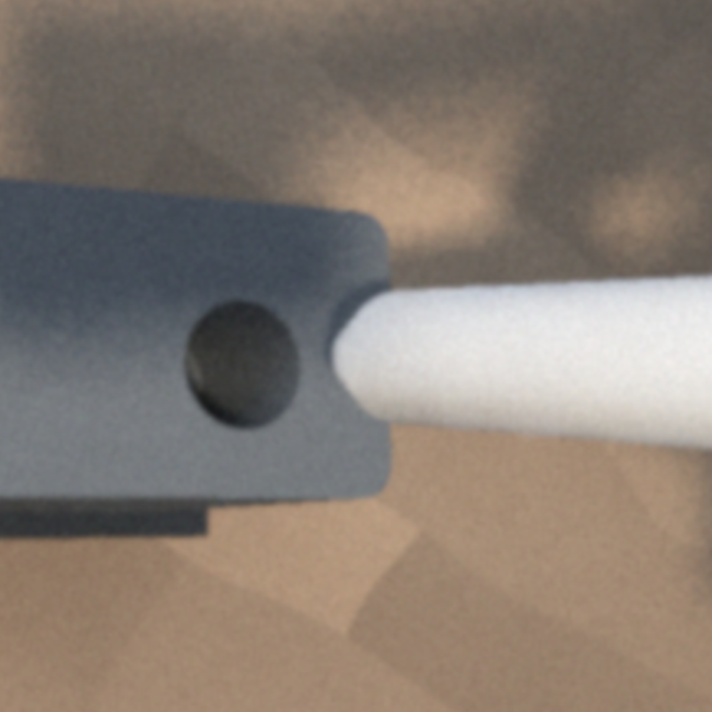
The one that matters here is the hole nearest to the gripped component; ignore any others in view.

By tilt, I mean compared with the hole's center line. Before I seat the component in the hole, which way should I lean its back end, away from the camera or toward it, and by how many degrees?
Away from the camera, by 1.7 degrees.

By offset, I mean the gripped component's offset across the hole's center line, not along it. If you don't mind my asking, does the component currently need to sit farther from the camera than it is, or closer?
closer

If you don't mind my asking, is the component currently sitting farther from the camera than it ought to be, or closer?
farther

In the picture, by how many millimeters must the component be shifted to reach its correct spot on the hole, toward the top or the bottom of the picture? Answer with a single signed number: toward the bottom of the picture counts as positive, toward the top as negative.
-1.5 mm

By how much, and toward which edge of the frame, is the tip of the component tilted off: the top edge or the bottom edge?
5.9° toward the top edge

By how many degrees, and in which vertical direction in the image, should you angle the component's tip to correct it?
5.9° down
